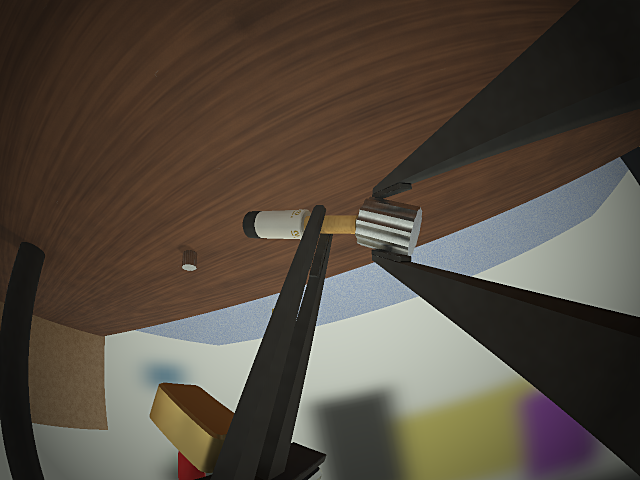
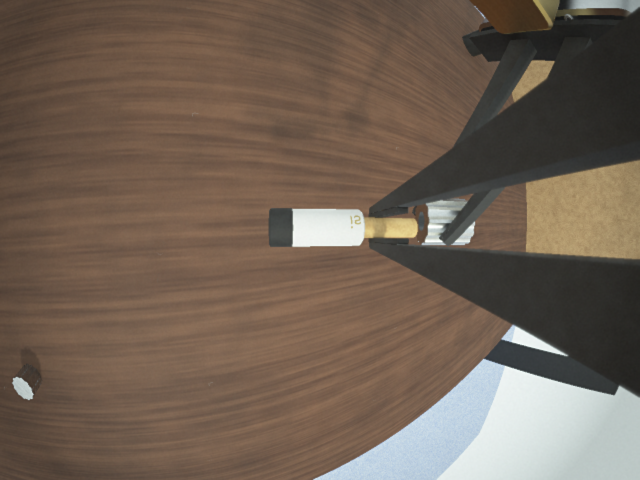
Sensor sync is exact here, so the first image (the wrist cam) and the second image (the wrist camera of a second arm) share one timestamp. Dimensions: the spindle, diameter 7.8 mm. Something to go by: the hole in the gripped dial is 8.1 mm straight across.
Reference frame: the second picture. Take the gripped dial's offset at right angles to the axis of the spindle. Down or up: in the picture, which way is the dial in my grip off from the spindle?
up
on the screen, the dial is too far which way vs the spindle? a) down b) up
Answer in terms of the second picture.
b
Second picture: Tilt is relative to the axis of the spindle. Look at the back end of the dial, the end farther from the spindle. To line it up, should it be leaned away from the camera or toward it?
Away
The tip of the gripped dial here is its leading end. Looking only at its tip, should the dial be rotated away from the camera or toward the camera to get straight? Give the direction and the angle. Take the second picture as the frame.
Toward the camera, 14°
